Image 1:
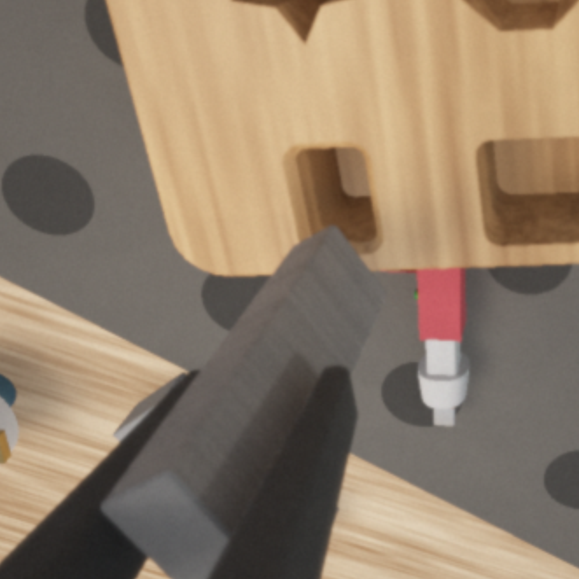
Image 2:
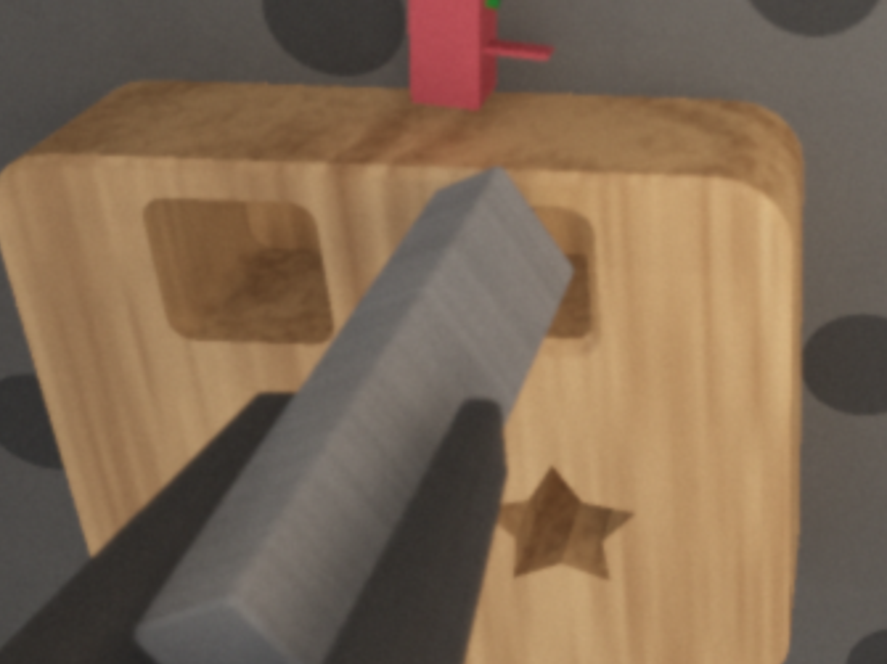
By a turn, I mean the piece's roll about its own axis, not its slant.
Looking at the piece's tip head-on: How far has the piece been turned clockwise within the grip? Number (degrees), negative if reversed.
27
